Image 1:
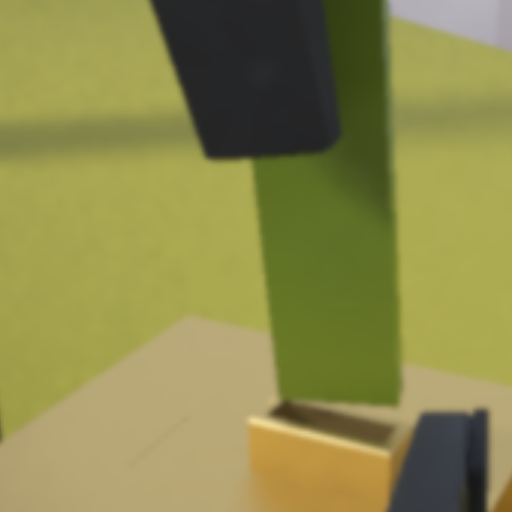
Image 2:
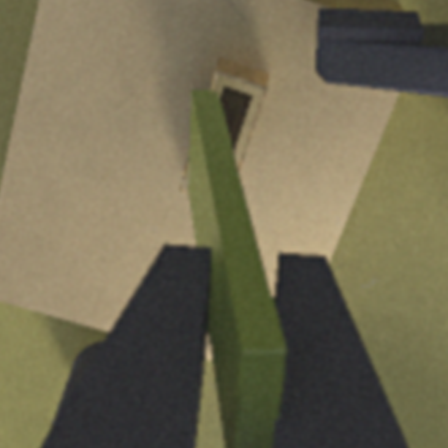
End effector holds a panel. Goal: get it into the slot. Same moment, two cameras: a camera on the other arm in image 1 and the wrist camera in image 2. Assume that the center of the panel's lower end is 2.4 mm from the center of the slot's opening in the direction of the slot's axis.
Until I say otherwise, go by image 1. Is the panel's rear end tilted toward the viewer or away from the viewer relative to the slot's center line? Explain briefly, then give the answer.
If it were straight, the panel would be seen about 59° from end-on
It's seen about 52° from end-on
Its rear end leans 59 - 52 = 7° toward the viewer, so its tip points away from the viewer
So: Toward

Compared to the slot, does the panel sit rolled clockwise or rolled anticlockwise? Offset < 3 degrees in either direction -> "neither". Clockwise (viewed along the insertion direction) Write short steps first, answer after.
Across its tip, its midline runs from [282, 391] to [400, 399]
Matched to the slot, that would run from [287, 382] to [396, 409]
So it's rolled about 14° anticlockwise
So: Anticlockwise

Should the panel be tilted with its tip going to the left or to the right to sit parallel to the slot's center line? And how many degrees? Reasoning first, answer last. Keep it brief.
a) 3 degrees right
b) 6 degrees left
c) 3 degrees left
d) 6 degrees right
Tip at [341, 395]
30 mm back along its center line: [327, 211]
If it were straight, that would be at [342, 198]
The difference has a component of 14.3 px to the left
At about 7.79 px/mm, that's 14.3 / 7.79 = 1.8 mm
Its rear end leans asin(1.8 / 30) = 3° that way, so its tip points to the right
So: c

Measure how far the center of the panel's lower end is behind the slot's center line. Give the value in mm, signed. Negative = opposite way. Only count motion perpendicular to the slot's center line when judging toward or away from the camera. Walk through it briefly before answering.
Image 1: tip at [341, 395], slot at [331, 421]
Image 2: tip at [202, 141], slot at [221, 141]
Let g be the gap along the axis, d the offset away from image 1's camera, and s the offset to the right in image 1
s ≈ 1.3 mm
In image 1 it looks 3.5 mm out along the axis: 0.85 g + 0.53 d = 3.5
In image 2 it looks -3.1 mm across the axis (right is positive): -0.95 d - 0.32 s = -3.1
Solving: g = 2.4 mm, d = 2.8 mm
So: 2.8
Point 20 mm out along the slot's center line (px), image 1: [331, 292]
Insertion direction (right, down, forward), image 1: [-0.06, 0.93, 0.37]
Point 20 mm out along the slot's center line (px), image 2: [214, 189]
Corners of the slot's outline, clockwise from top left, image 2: [223, 85], [253, 95], [220, 194], [191, 185]
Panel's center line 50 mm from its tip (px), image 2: [234, 309]
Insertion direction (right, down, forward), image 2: [0.00, -0.47, 0.88]
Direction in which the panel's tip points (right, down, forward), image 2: [-0.15, -0.50, 0.85]
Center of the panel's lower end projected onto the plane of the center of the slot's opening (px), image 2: [203, 136]
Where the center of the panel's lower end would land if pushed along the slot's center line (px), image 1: [341, 410]
